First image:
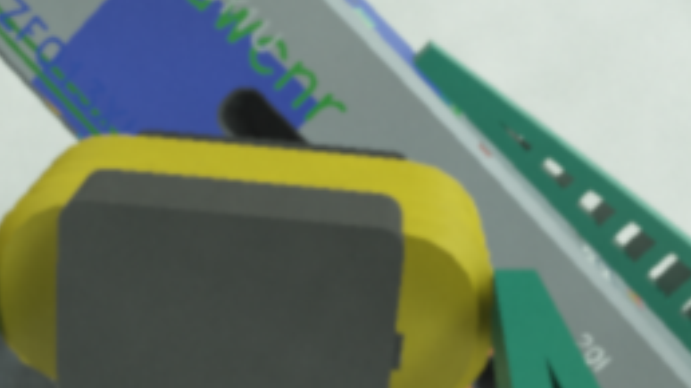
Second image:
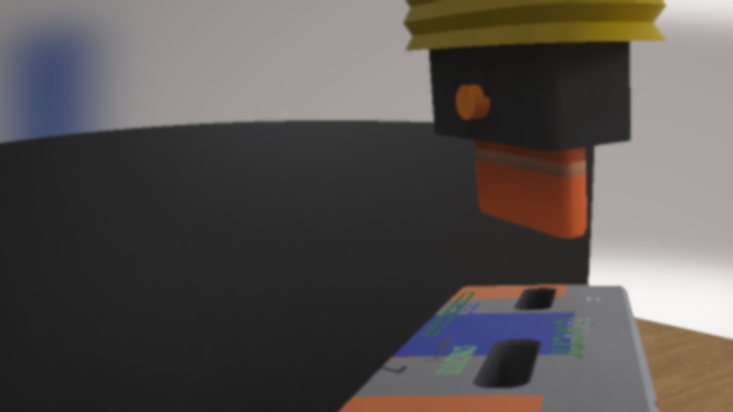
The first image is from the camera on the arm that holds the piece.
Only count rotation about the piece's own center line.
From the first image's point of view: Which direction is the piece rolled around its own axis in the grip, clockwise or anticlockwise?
clockwise

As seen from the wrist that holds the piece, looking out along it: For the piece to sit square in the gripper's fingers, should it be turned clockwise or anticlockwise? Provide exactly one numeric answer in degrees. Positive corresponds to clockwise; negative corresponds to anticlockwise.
-6
